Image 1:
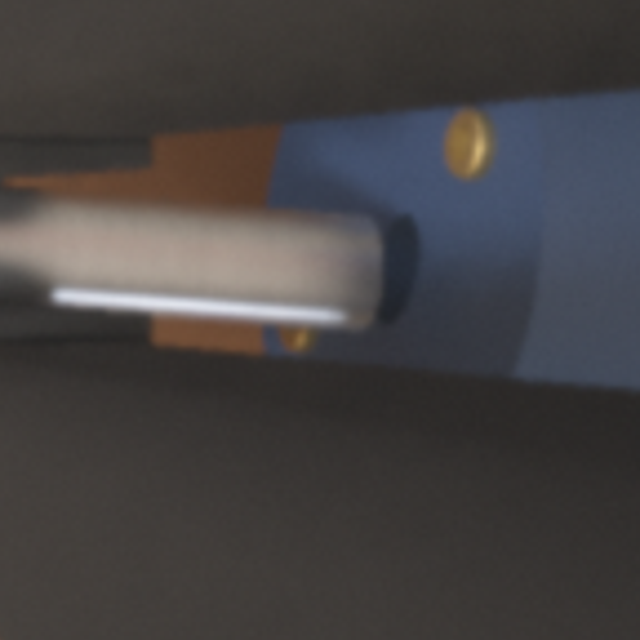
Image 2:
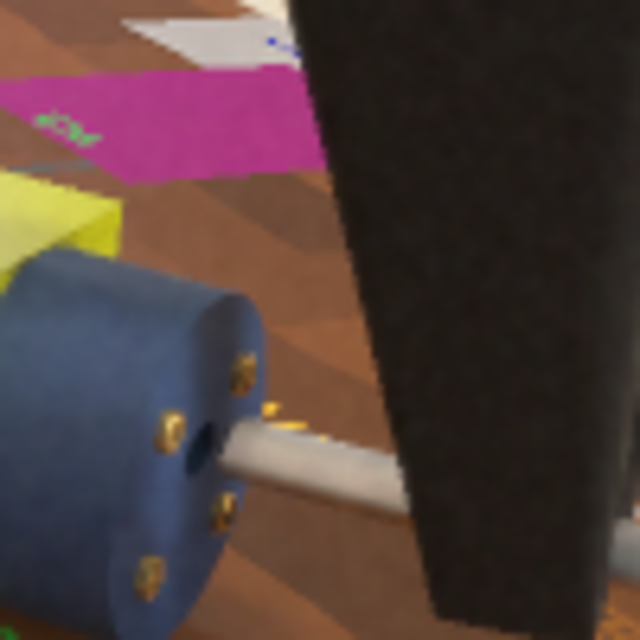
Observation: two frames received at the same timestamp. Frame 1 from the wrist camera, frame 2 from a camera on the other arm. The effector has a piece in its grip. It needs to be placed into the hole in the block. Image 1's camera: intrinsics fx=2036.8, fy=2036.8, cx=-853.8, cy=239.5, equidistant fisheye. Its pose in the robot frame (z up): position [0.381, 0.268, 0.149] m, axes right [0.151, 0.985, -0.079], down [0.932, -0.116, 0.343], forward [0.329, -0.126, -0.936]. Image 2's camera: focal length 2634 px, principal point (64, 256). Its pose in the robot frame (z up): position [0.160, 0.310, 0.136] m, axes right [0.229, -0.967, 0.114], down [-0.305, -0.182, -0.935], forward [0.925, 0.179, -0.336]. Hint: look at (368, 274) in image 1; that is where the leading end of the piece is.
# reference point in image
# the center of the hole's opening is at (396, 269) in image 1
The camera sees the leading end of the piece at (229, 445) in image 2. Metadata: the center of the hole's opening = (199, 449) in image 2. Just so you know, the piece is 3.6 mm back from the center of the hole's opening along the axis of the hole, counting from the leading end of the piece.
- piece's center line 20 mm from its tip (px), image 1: (148, 256)
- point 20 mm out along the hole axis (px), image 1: (182, 244)
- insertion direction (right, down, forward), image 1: [0.99, 0.10, -0.05]
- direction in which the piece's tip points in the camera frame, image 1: [1.00, 0.07, -0.05]
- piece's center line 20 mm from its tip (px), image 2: (391, 489)
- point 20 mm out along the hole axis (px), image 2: (357, 497)
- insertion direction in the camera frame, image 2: [-0.89, -0.25, 0.39]
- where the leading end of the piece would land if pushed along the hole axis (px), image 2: (202, 437)
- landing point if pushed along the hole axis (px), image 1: (405, 278)

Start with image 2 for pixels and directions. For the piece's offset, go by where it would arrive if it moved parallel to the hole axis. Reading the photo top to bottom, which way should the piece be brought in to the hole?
Toward the bottom

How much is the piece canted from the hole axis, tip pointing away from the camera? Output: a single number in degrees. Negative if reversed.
-1

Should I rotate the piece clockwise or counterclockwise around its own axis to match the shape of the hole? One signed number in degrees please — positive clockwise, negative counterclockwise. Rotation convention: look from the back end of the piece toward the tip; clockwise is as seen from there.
20

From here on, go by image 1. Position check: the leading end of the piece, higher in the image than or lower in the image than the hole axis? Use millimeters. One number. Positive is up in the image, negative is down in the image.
-0.6

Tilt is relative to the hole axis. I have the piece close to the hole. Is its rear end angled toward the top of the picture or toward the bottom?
Bottom

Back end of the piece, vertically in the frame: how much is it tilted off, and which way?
2°, down
